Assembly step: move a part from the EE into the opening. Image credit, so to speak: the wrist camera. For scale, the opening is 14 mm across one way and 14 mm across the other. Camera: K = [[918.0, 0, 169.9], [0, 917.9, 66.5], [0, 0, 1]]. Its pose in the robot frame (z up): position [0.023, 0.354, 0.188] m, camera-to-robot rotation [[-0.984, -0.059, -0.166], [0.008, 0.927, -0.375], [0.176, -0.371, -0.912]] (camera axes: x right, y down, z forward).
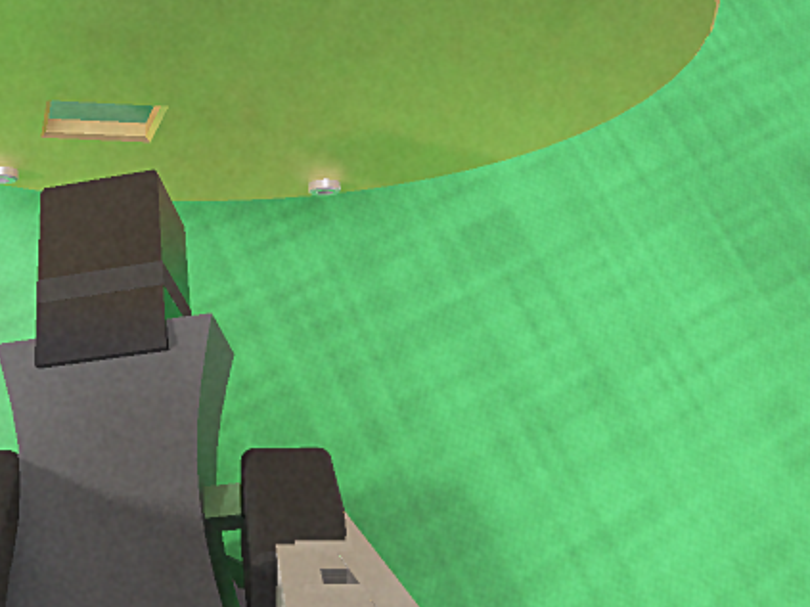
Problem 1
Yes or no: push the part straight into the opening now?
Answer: No. Tilt the part's back end 15° to the far side, pivoting on its leading end. Twist it 23° clockwise, as seen from its back end. Move the part 1.9 mm left and 11.0 mm to the far side. Then slide it straight in.

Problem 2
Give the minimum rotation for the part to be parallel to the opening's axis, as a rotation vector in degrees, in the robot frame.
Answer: [-15, 0, 0]

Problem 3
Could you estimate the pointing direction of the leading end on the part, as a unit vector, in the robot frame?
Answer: [0.00, -0.96, -0.26]

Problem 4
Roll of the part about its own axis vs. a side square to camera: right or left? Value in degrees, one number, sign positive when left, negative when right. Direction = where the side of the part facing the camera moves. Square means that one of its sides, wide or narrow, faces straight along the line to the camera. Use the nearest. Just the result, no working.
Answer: 16

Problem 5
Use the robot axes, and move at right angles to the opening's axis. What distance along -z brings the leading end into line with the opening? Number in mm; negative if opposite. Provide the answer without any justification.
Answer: 11.1

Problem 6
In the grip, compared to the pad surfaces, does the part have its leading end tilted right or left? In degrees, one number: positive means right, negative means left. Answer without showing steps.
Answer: -3

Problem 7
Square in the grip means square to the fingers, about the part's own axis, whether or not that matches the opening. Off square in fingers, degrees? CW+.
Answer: -12°

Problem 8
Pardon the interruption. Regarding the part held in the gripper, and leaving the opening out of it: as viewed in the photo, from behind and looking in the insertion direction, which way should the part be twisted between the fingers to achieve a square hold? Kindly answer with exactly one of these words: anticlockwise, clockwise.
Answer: clockwise
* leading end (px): [115, 205]
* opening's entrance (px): [101, 122]
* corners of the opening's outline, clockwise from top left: [51, 102], [162, 108], [145, 140], [45, 136]
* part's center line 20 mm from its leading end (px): [118, 376]
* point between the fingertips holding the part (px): [132, 501]
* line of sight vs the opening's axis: 71°
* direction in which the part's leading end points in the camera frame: [-0.05, -0.80, 0.60]
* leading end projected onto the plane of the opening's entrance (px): [117, 94]
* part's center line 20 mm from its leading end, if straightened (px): [112, 386]
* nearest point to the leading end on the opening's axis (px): [99, 225]
